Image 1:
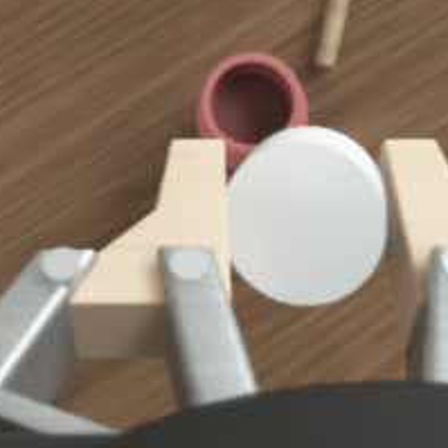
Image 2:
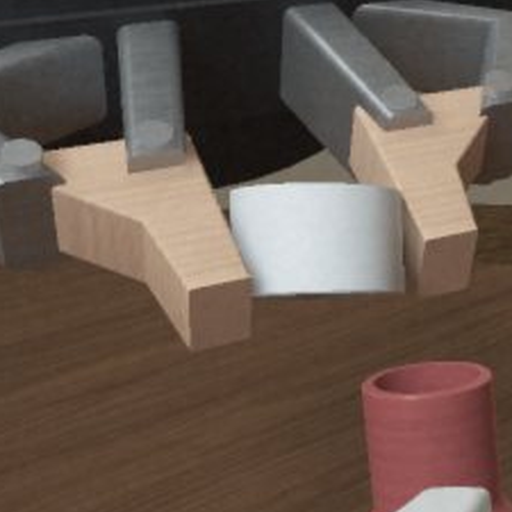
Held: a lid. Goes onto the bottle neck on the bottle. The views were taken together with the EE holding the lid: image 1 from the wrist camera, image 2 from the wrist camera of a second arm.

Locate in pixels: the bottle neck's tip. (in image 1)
(251, 102)
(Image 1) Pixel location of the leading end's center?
(309, 200)
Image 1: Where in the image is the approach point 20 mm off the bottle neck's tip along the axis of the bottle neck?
(251, 88)
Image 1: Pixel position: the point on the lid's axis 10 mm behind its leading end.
(304, 216)
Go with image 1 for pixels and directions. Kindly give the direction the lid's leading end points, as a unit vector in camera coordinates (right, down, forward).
[0.21, -0.03, 0.98]
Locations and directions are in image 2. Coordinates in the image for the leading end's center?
(319, 296)
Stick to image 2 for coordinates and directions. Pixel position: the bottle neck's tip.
(427, 377)
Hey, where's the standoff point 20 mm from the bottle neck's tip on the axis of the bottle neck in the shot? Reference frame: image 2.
(412, 222)
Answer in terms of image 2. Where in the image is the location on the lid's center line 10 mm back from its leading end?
(317, 220)
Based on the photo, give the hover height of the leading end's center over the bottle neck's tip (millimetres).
9.3 mm
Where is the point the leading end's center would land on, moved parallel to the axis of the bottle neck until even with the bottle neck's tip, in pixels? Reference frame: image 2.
(327, 365)
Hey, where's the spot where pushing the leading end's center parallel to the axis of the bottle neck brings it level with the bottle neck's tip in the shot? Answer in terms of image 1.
(305, 199)
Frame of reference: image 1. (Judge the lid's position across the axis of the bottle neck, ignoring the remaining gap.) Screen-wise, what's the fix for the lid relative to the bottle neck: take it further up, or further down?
Take it further up on the screen.
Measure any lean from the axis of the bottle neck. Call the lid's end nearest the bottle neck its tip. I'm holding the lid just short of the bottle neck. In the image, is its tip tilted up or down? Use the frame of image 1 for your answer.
Up
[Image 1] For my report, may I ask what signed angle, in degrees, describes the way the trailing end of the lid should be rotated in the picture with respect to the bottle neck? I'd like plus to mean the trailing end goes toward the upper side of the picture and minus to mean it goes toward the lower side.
+12°
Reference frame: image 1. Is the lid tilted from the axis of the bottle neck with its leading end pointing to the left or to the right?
right
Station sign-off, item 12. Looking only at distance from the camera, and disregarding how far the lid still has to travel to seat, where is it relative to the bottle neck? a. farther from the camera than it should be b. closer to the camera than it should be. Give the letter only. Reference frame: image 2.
a
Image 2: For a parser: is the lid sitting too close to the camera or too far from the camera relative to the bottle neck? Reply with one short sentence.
It is too far from the camera.
